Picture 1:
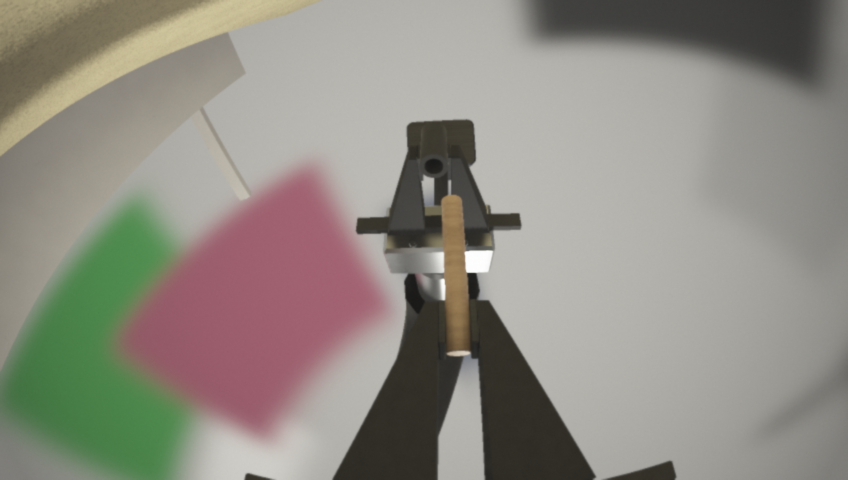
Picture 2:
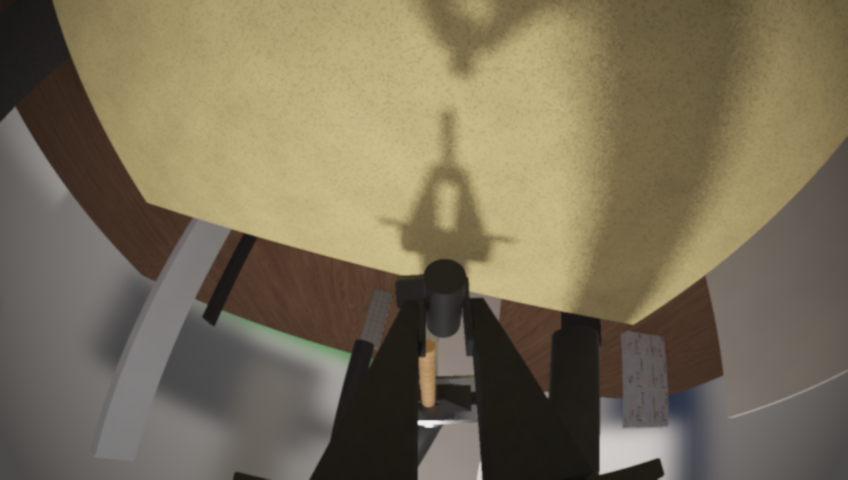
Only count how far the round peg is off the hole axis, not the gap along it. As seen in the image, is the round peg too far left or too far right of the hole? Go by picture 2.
Too far left

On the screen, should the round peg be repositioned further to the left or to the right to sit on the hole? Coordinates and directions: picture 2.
It should be repositioned further to the right.

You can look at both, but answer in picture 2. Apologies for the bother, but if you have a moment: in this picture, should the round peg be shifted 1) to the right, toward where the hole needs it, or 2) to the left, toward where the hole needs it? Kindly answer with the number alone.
1

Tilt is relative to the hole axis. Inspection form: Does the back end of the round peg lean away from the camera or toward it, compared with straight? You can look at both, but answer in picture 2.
The back end leans 12° toward the camera.

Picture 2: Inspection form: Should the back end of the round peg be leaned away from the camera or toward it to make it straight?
The back end should be leaned 12° away from the camera.

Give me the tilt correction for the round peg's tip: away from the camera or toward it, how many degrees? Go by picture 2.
Toward the camera, 12°
